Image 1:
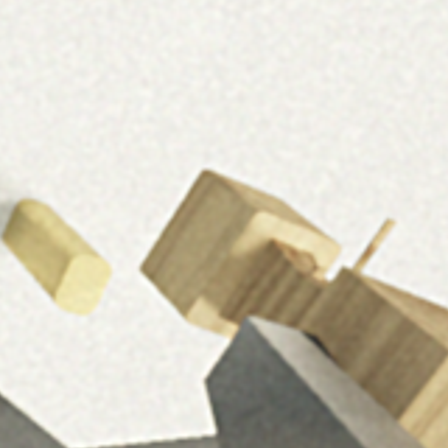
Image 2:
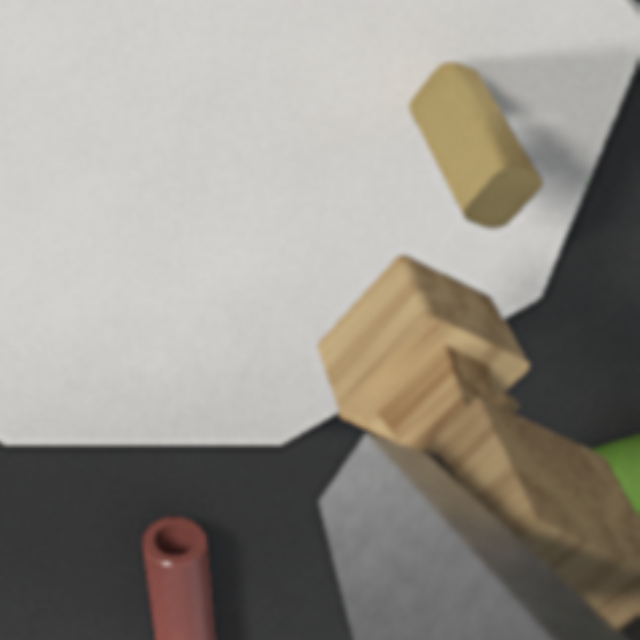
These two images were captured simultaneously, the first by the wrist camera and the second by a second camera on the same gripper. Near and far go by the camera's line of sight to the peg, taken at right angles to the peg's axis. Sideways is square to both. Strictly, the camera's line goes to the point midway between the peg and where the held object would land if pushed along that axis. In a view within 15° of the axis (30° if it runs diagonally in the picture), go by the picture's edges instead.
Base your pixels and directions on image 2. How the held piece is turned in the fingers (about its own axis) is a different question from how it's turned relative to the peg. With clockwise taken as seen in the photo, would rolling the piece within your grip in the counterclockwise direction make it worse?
No
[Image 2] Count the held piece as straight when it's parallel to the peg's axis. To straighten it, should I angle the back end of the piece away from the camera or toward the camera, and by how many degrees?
Away from the camera, 7 degrees
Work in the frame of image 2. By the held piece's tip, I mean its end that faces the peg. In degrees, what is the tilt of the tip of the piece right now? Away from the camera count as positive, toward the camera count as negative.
+7°
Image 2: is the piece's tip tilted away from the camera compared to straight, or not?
yes
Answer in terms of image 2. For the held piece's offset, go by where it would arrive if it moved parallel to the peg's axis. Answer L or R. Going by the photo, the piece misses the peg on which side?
L
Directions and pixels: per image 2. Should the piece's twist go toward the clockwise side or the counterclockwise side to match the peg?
counterclockwise
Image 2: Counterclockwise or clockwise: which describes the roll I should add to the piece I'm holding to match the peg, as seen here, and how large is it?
Counterclockwise, 5°.
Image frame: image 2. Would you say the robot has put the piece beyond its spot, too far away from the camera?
Yes
